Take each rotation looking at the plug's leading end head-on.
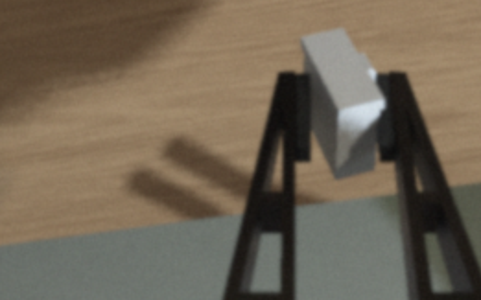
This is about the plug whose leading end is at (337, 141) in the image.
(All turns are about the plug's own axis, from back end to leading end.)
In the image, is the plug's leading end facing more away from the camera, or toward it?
away
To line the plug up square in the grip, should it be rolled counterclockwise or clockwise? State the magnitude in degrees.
19 degrees counterclockwise
